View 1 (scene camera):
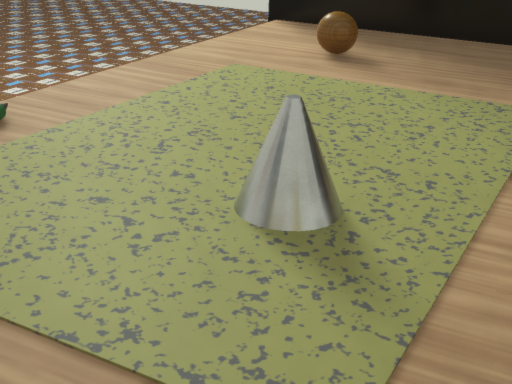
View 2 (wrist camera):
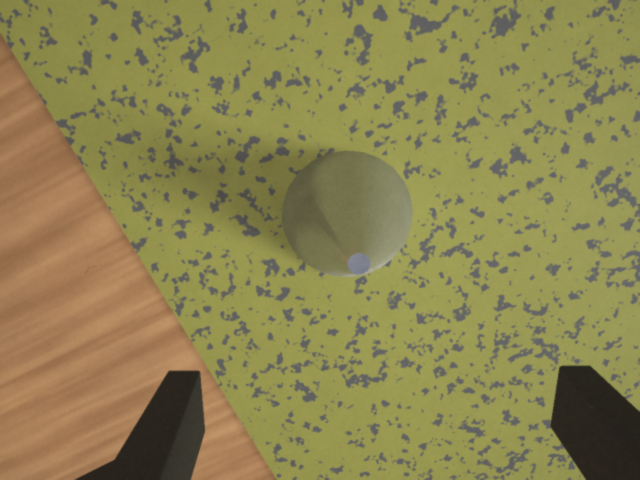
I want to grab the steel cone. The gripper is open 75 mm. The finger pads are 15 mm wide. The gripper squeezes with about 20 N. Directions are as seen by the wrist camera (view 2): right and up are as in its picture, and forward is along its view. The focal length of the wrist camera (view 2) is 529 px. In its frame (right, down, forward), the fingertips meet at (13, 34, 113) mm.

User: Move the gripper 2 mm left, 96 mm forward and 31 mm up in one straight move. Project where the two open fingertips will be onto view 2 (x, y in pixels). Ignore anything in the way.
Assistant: (252, 248) and (442, 246)

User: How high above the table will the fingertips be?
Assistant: 23 mm

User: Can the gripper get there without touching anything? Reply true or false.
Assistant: true

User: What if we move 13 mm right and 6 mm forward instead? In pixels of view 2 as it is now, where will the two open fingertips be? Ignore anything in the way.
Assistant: (269, 393) and (601, 388)

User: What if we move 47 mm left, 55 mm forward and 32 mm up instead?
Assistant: (92, 248) and (330, 246)
